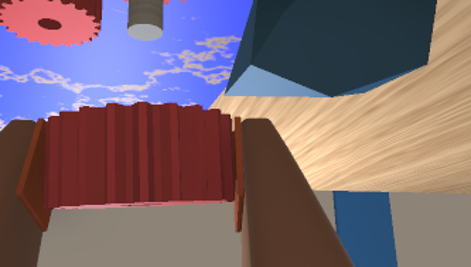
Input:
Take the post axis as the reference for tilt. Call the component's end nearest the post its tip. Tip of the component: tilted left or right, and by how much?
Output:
Left by 3°
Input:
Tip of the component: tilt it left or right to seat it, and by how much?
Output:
Right by 3°
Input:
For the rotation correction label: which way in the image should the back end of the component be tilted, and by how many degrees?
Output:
Left, 3°
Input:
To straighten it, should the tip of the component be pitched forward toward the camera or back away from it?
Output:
The tip should be pitched back away from the camera.
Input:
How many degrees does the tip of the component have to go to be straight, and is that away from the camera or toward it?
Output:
6°, away from the camera
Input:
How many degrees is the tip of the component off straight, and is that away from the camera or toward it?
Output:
6°, toward the camera
